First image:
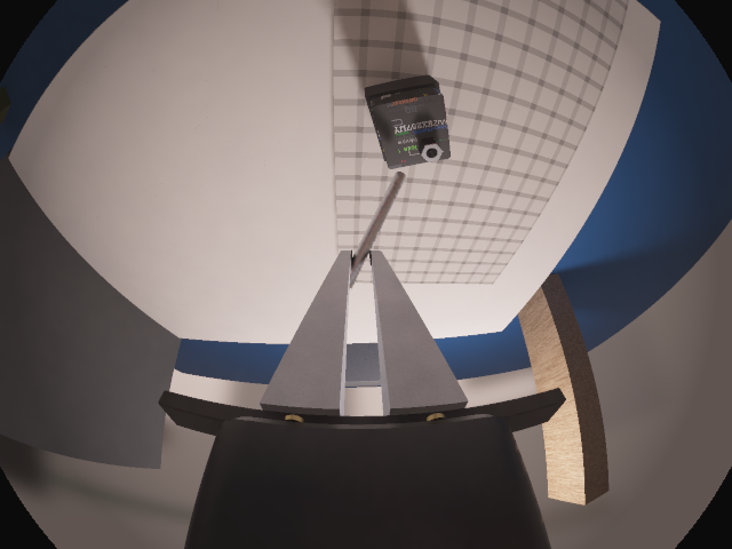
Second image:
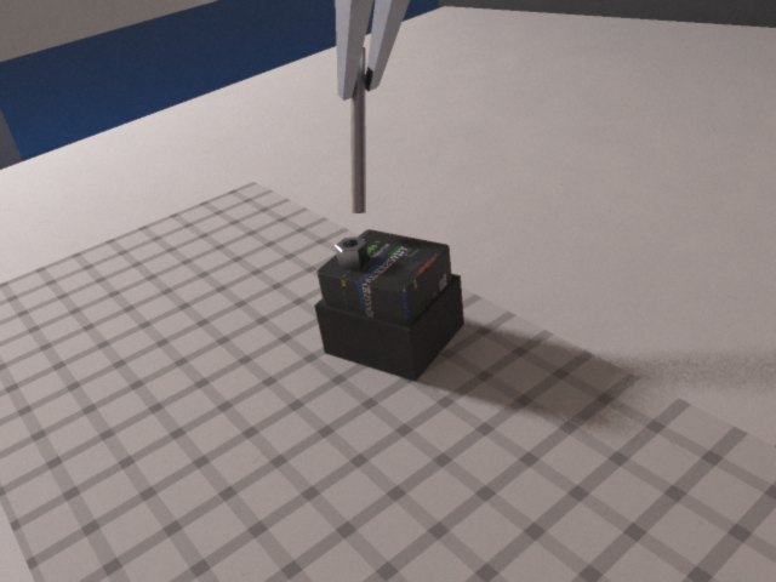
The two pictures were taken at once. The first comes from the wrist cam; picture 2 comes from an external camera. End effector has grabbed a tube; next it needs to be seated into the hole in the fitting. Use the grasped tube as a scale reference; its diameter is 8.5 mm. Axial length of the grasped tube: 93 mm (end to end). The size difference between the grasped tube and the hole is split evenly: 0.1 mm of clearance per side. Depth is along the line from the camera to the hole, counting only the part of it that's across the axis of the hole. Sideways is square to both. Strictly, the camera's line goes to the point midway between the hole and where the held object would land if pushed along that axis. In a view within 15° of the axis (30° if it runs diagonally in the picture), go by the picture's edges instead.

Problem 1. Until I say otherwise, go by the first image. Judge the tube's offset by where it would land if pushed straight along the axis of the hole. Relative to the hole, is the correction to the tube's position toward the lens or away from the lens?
Toward the lens

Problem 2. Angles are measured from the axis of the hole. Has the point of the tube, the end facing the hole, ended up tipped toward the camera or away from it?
Toward the camera

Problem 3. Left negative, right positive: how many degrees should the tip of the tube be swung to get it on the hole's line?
-32°

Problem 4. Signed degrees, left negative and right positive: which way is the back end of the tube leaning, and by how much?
-32°

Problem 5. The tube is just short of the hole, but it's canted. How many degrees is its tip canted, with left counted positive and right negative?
-32°

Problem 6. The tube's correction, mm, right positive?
27.3 mm

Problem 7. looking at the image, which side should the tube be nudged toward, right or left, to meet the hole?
right

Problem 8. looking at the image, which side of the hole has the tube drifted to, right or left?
left
